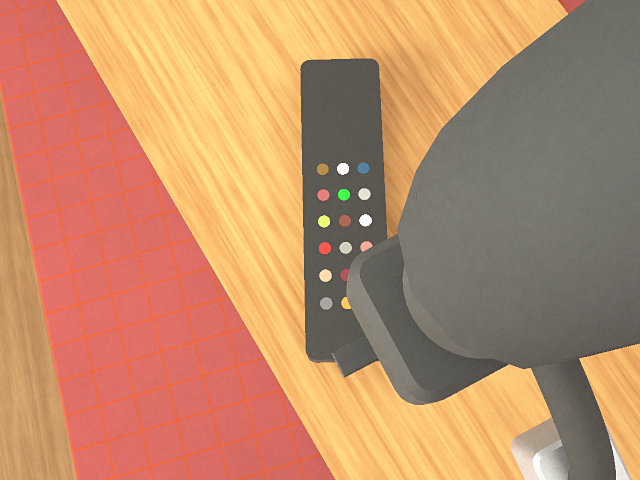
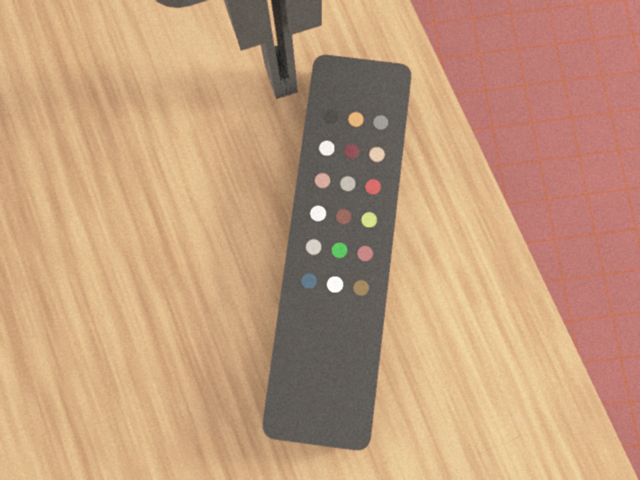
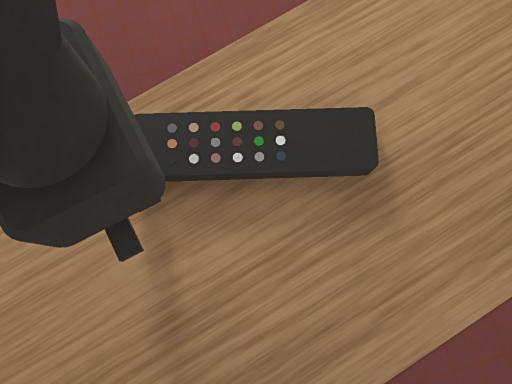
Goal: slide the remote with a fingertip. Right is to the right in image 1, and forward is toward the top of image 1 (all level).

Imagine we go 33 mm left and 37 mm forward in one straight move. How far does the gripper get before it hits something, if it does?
About 10 mm
